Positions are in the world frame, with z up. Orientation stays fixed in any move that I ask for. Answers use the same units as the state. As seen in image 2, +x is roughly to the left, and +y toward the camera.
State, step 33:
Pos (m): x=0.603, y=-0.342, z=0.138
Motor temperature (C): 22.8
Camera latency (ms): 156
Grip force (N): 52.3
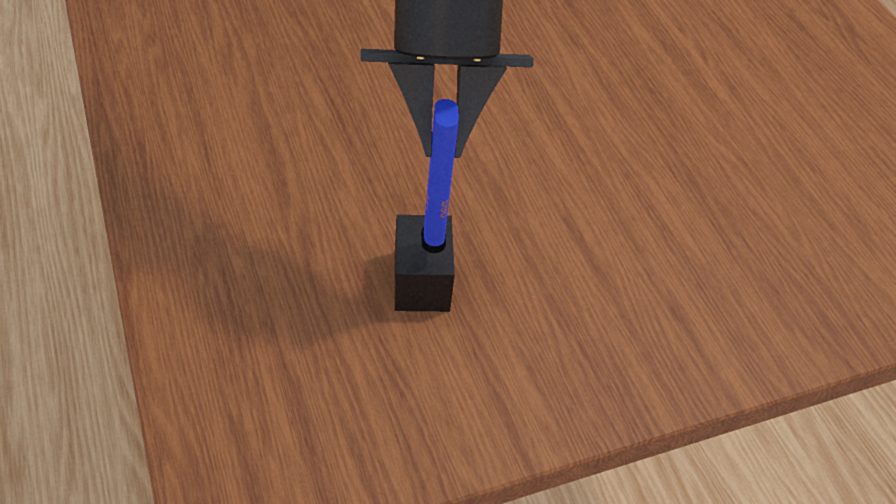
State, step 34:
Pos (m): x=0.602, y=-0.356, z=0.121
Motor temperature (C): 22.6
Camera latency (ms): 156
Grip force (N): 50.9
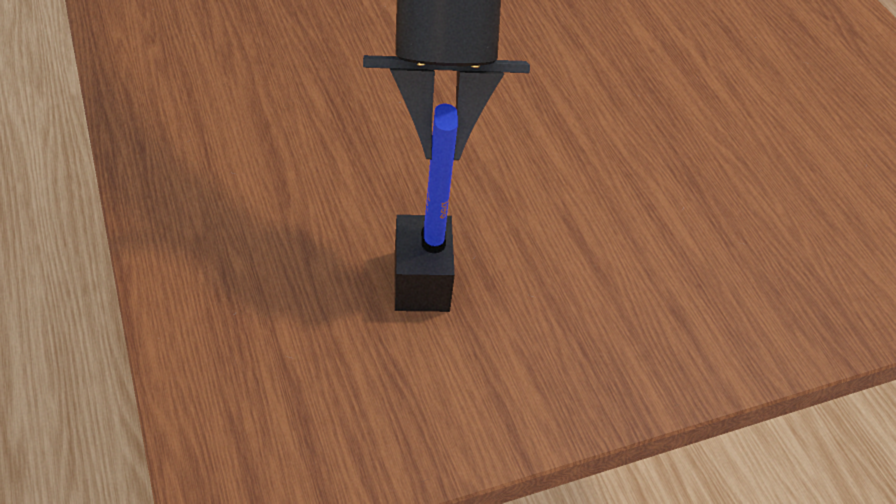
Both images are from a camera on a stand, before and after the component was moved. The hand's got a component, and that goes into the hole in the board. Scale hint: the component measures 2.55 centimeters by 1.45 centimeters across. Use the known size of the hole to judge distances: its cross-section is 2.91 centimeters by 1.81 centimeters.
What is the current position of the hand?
x=0.602, y=-0.356, z=0.121
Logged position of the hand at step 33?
x=0.603, y=-0.342, z=0.138
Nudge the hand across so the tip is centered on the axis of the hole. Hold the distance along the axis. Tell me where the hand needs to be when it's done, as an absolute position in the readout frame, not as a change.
x=0.602, y=-0.355, z=0.121
